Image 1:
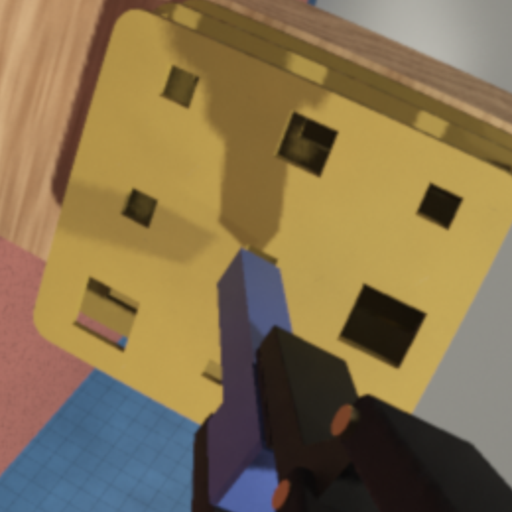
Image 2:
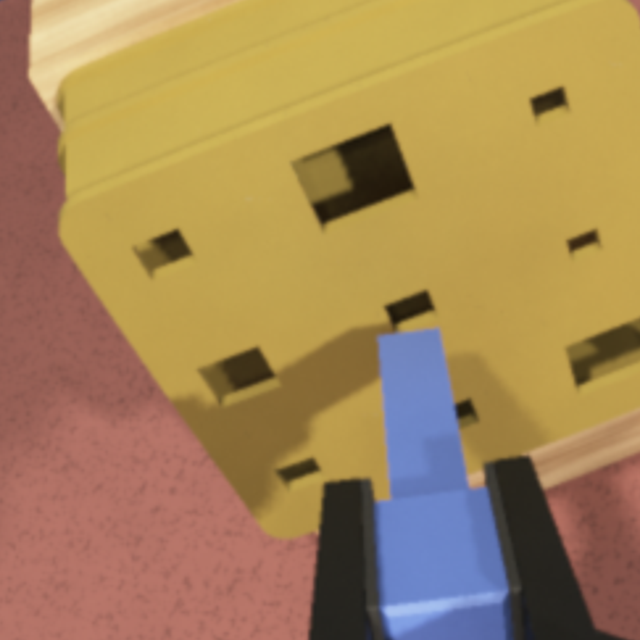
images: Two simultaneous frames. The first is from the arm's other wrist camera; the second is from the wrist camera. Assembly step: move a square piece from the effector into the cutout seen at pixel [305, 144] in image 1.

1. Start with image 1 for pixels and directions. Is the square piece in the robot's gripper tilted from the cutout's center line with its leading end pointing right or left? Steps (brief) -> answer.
Leading end at [248, 274]
50 mm back along its center line: [261, 380]
If it were straight, that would be at [168, 359]
The difference has a component of 87.4 px right
At about 4.55 px/mm, that's 87.4 / 4.55 = 19.2 mm
Its back end leans asin(19.2 / 50) = 23° that way, so its leading end points left
So: Left

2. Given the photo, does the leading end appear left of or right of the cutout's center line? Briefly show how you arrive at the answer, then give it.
Leading end at [248, 274], cutout at [305, 144]
Gap along the axis ≈ 11.9 mm
Pushed straight in, it lands at [262, 258]
Its miss has a component of 41.0 px left
Scale that way ≈ 3.67 px/mm
Offset = 41.0 / 3.67 = 11.2 mm
So: Left

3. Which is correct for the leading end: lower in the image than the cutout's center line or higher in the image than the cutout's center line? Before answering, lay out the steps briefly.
Leading end at [248, 274], cutout at [305, 144]
Gap along the axis ≈ 11.9 mm
Pushed straight in, it lands at [262, 258]
Its miss has a component of 119.3 px down in the image
Scale that way ≈ 3.64 px/mm
Offset = 119.3 / 3.64 = 32.8 mm
So: Lower

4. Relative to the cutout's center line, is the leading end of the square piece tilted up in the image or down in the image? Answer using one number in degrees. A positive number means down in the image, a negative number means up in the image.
-4

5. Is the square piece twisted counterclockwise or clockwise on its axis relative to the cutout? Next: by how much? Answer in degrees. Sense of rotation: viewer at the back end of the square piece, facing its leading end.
Clockwise, 12 degrees

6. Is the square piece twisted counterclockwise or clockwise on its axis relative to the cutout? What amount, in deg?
Clockwise, 12 degrees
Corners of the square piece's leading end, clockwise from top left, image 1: [241, 249], [276, 268], [254, 298], [220, 281]
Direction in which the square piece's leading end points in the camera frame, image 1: [-0.04, -0.35, 0.94]
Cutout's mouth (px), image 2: [239, 377]
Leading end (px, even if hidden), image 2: [412, 357]
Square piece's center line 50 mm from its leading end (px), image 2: [431, 500]
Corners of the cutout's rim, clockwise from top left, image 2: [196, 369], [258, 345], [281, 385], [222, 407]
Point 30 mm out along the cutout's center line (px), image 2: [262, 493]
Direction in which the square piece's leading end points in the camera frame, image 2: [-0.04, -0.35, 0.94]
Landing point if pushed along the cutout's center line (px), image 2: [397, 315]
